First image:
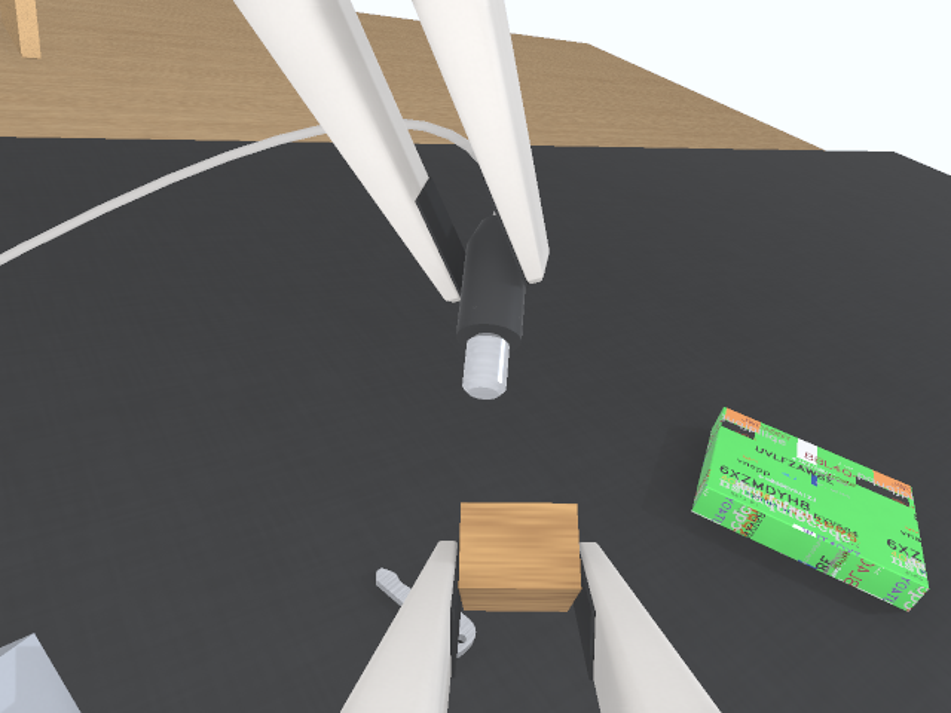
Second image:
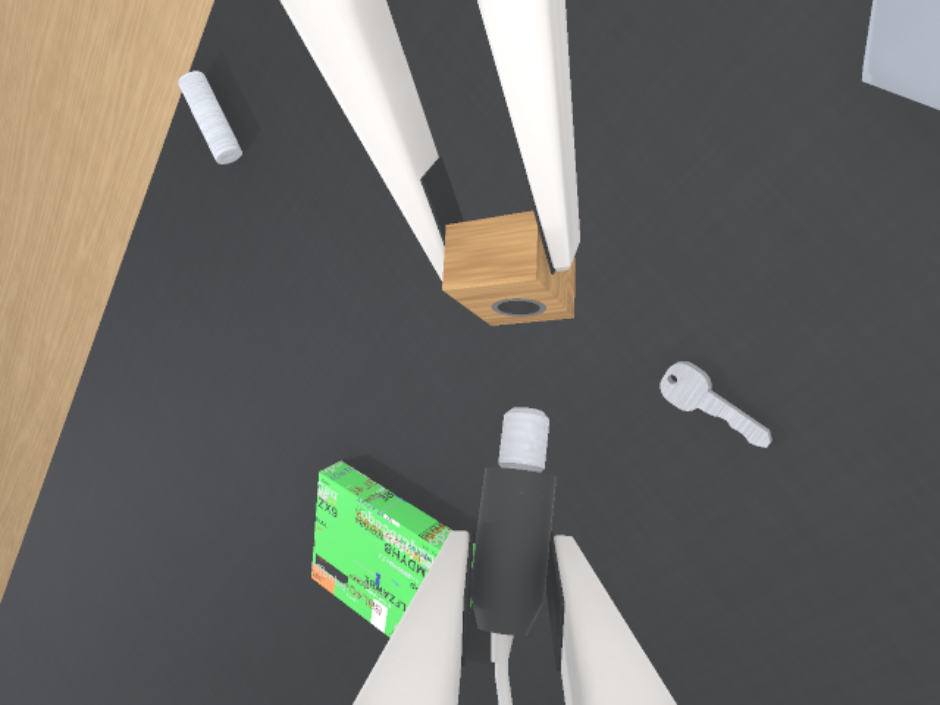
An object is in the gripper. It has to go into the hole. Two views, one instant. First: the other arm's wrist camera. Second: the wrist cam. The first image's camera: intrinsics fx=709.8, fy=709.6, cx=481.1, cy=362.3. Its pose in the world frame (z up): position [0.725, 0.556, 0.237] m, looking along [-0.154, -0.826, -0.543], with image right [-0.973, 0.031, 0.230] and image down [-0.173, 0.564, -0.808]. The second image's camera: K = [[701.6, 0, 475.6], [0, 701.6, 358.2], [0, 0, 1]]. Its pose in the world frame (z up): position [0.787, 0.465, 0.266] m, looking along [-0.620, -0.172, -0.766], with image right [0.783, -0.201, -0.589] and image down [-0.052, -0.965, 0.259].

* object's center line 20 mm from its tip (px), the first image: [490, 317]
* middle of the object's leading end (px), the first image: [483, 393]
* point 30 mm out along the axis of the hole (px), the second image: [515, 426]
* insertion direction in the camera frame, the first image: [-0.01, 0.89, -0.46]

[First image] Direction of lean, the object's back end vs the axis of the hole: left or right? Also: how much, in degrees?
4° right

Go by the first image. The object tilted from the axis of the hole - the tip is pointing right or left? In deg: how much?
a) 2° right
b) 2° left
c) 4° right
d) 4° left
d
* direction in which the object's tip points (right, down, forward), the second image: [0.13, -0.96, 0.25]
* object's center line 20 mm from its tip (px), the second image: [517, 500]
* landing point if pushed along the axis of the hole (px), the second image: [530, 293]

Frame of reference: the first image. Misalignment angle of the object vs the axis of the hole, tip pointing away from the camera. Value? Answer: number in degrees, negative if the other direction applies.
2

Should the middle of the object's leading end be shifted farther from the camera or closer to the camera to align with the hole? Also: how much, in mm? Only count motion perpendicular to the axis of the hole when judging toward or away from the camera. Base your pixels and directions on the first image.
9.1 mm farther

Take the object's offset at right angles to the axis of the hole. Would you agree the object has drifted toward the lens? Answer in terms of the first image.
Yes
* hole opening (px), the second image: [518, 307]
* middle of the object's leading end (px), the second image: [527, 410]
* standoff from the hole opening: 28.0 mm
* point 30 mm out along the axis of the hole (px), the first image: [510, 402]
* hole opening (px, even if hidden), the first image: [511, 524]
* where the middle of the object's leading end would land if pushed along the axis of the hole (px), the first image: [482, 513]

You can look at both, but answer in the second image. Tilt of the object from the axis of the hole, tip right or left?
right

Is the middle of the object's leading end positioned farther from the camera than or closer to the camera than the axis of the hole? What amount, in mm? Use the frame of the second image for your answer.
10.8 mm closer
